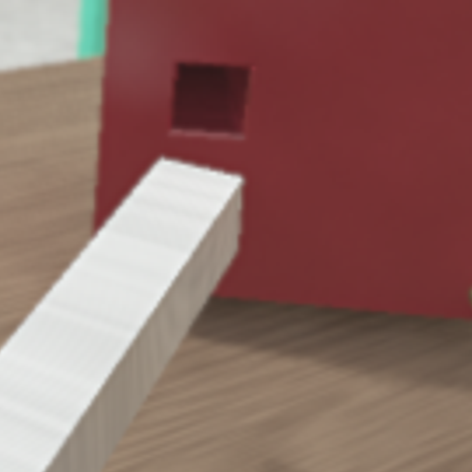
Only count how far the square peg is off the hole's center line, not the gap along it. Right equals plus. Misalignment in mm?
-4.3 mm

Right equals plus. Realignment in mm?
4.3 mm

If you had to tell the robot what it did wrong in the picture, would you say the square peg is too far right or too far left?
I'd say it's too far left.

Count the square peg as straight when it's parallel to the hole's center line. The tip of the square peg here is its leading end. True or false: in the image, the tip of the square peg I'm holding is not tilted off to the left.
True

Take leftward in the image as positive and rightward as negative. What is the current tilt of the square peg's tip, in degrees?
-25°

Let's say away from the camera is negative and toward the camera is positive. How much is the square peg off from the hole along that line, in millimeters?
-3.3 mm

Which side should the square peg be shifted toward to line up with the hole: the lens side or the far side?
the lens side

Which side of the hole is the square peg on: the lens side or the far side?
the far side

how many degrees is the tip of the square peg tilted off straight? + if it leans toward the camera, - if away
+4°
